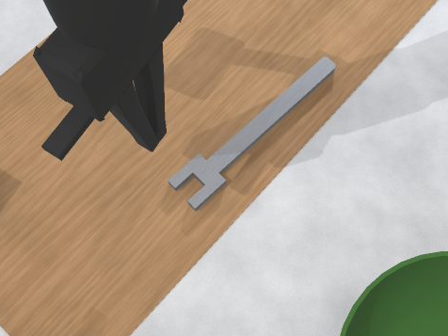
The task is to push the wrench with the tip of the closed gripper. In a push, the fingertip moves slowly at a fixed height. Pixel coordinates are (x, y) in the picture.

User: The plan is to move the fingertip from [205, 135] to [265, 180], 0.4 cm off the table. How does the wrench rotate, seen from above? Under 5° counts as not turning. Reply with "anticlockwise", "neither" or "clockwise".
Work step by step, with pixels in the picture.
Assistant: In the picture, it goes mostly right.
The center of mass is at [252, 132].
The push's line passes below the center of mass.
Pushing right, below the center of mass, turns it counterclockwise.
Answer: anticlockwise
